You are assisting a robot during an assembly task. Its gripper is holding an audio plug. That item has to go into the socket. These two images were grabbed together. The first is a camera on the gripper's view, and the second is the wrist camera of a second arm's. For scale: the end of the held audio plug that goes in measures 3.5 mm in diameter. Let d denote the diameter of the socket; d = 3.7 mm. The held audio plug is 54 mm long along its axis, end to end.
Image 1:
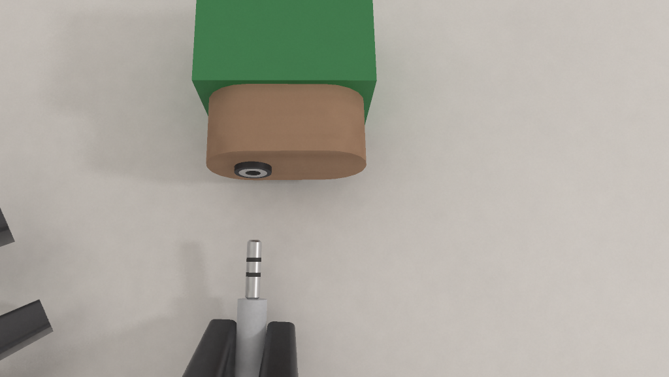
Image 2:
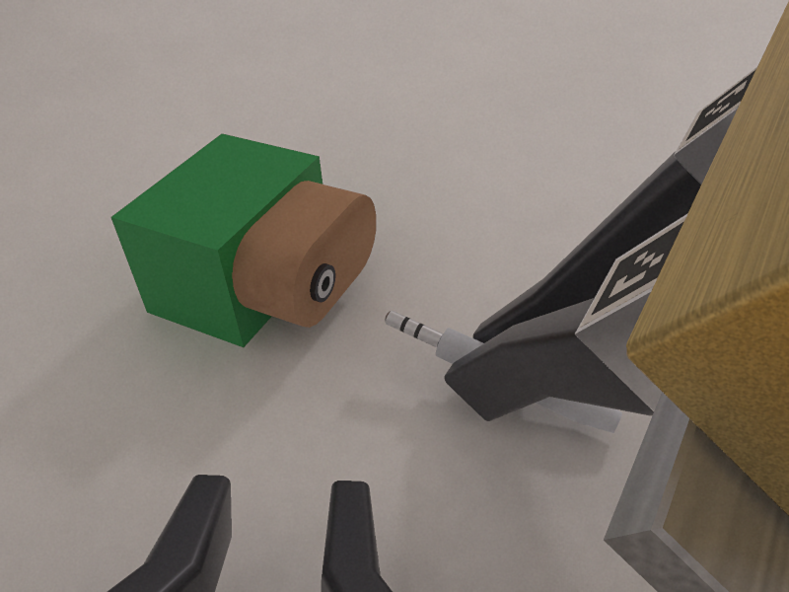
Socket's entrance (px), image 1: (253, 172)
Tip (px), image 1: (254, 240)
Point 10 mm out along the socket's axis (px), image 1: (252, 213)
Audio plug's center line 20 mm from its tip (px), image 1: (251, 325)
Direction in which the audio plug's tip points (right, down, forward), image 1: [0.02, -0.99, 0.14]
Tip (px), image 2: (387, 316)
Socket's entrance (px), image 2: (325, 283)
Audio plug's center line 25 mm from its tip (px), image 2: (488, 363)
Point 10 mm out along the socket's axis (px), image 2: (363, 295)
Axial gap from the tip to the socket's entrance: 16 mm
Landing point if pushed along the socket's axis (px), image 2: (328, 297)
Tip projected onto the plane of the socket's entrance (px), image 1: (255, 178)
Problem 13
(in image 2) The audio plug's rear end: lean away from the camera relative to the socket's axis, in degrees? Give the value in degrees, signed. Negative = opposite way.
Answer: 5
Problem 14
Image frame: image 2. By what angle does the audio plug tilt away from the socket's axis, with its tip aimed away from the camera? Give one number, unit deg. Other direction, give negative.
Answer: -5
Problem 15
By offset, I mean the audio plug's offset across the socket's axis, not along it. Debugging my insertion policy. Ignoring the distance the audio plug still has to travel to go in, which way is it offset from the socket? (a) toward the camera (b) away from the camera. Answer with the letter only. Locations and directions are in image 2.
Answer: b
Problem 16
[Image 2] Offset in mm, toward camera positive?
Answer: -3 mm
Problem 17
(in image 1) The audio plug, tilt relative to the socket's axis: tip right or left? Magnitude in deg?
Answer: 1° right
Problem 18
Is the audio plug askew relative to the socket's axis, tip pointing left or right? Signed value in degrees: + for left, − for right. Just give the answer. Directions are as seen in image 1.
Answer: -1
